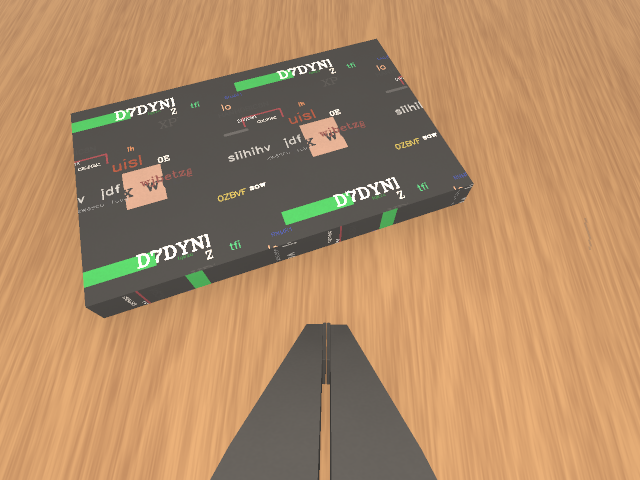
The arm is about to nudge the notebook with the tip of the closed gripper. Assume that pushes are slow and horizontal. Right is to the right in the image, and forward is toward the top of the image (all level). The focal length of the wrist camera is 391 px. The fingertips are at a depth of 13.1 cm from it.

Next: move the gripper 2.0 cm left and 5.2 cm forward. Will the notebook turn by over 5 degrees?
No

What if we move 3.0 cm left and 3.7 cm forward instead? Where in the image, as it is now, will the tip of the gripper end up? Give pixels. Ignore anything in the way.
(246, 236)
